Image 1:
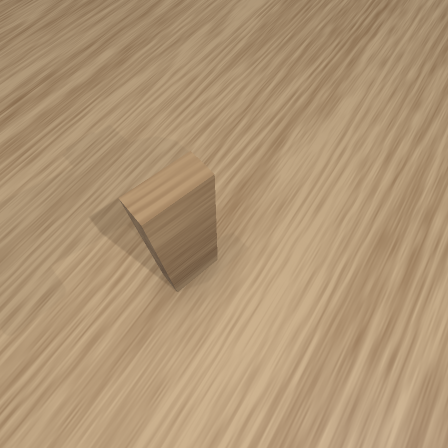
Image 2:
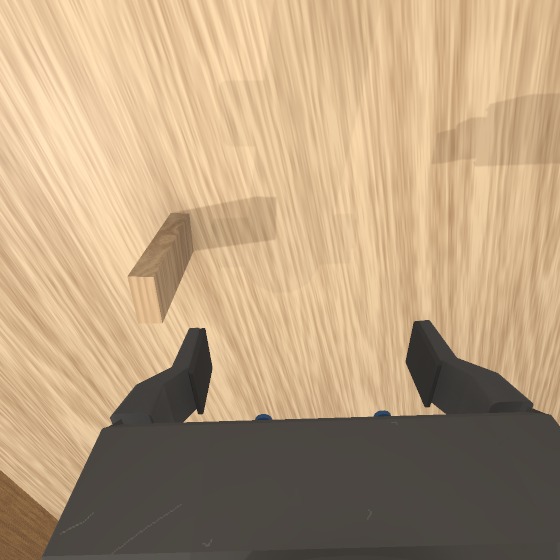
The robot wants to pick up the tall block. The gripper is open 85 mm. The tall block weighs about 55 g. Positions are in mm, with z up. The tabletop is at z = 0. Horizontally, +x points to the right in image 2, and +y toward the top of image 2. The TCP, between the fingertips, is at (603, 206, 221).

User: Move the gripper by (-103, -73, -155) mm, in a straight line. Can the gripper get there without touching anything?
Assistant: No.

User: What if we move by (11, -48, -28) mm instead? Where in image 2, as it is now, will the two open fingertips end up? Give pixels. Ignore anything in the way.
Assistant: (244, 377) and (395, 372)

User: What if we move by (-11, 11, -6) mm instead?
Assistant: (183, 319) and (383, 313)
